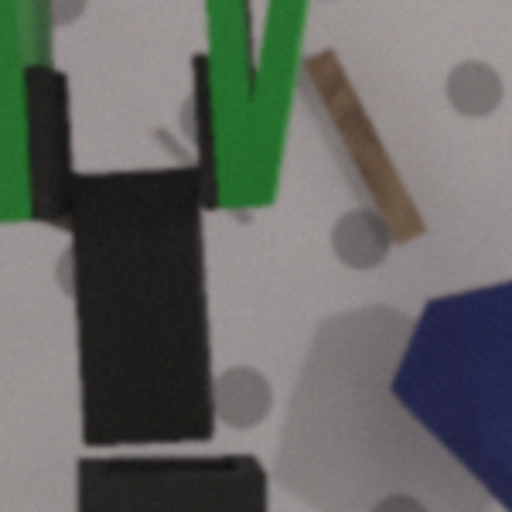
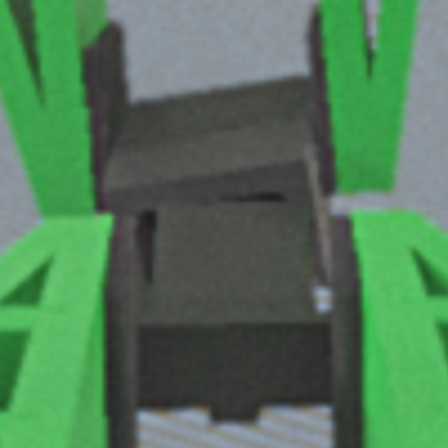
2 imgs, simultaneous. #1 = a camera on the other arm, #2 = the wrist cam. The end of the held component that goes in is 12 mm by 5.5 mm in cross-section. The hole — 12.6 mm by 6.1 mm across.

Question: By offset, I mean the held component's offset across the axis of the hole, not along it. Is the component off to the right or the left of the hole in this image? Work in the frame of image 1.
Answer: The left
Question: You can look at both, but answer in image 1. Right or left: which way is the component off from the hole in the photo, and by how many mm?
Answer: Left, 1.8 mm
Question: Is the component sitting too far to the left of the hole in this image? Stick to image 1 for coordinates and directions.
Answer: Yes
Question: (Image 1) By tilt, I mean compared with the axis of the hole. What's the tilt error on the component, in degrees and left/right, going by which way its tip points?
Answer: 4° right
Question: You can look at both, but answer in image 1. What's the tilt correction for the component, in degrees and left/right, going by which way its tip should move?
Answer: 4° left
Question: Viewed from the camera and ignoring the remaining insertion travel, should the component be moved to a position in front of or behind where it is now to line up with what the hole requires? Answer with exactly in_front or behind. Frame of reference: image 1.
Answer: behind
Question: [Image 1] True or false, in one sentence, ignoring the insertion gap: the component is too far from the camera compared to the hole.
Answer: False, it is not too far from the camera.
